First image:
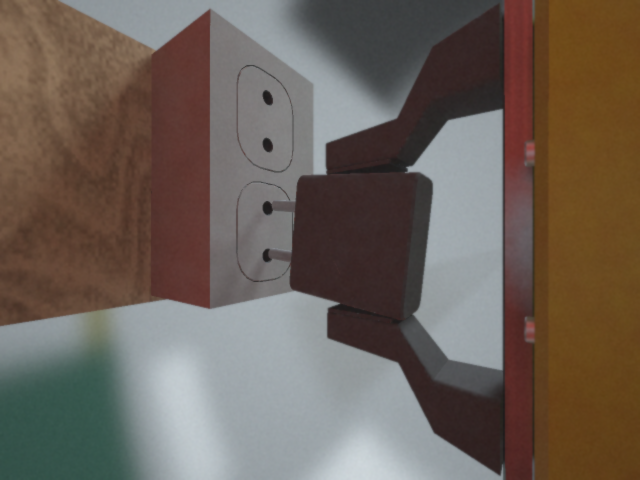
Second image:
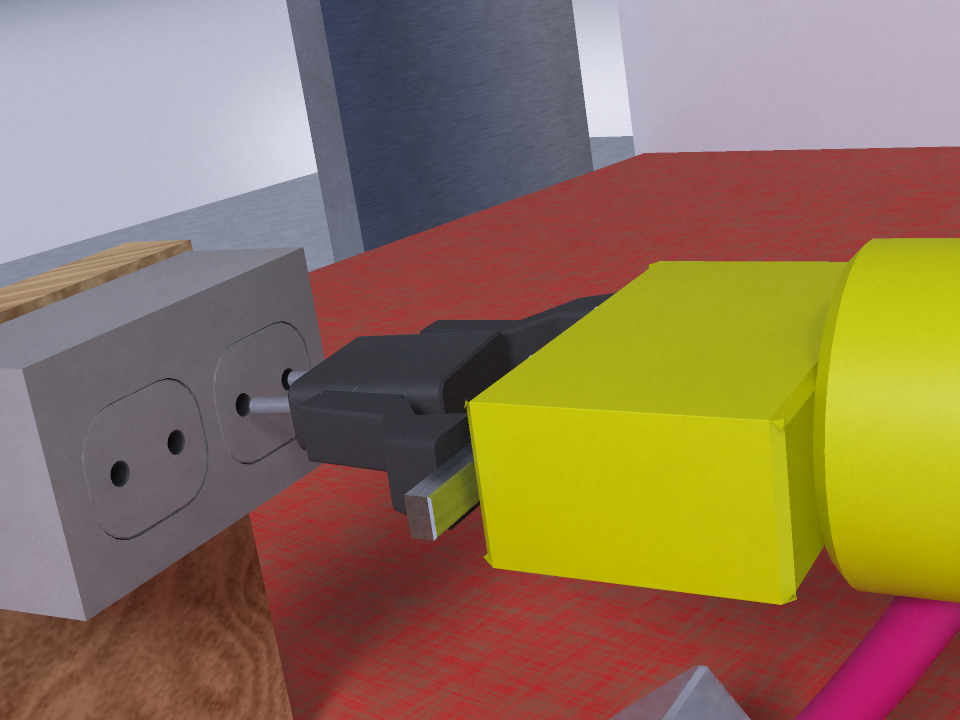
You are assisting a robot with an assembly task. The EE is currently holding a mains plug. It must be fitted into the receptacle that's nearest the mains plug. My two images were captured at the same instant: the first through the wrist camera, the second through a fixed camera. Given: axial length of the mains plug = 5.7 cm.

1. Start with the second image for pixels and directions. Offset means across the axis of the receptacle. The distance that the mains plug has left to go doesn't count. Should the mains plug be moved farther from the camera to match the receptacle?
Yes

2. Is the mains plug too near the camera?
Yes

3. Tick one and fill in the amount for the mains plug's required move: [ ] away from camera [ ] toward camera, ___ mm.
Away from camera, 1.0 mm

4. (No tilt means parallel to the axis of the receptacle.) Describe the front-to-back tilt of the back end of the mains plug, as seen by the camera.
Leaning away from the camera

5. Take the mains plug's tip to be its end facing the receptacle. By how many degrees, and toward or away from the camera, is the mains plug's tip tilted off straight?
6 degrees, toward the camera.

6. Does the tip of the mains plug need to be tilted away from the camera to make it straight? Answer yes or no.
yes

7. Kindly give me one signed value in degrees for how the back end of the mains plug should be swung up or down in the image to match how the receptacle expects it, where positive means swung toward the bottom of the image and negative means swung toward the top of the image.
+3°
